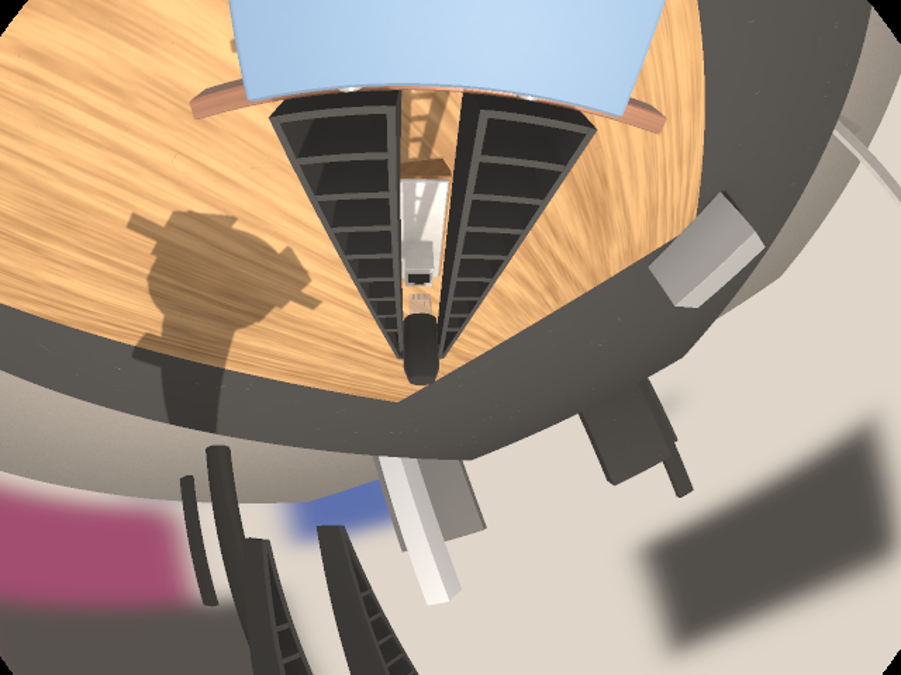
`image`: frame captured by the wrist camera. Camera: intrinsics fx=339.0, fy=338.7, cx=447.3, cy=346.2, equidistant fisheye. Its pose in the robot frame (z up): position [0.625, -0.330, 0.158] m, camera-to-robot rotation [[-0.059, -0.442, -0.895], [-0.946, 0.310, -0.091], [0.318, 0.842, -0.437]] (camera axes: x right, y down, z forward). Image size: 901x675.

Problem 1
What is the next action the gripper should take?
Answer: It's lined up and straight, so slide it straight in.
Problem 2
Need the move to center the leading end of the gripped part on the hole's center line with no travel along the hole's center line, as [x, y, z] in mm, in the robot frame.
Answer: [0.0, 0.0, 0.0]
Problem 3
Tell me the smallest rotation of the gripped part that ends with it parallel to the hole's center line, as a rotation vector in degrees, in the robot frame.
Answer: [0, 0, 0]
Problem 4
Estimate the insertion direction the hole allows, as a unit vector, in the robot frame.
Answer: [-0.04, -0.25, -0.97]
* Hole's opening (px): [419, 278]
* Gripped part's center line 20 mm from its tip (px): [420, 329]
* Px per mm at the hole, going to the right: 1.8
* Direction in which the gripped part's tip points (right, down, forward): [-0.06, -0.87, 0.48]
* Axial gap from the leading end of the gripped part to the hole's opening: 13 mm
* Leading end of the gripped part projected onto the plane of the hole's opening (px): [419, 278]
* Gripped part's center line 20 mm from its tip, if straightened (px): [420, 329]
